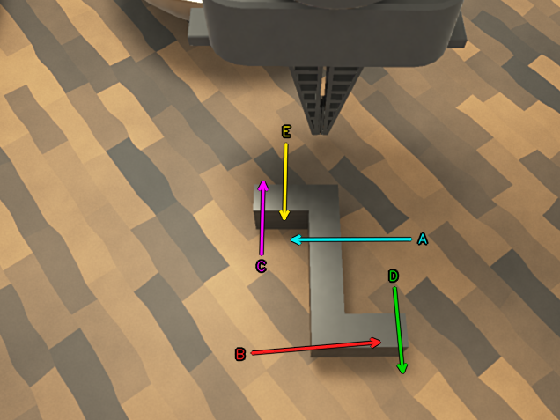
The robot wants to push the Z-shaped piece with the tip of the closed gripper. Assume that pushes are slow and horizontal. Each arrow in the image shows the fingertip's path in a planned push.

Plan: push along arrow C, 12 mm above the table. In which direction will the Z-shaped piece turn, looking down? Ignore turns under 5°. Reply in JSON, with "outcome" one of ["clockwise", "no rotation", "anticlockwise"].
{"outcome": "clockwise"}

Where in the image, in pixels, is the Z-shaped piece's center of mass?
(324, 267)

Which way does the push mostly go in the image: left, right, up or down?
up

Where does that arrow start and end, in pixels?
From (261, 254) to (263, 182)
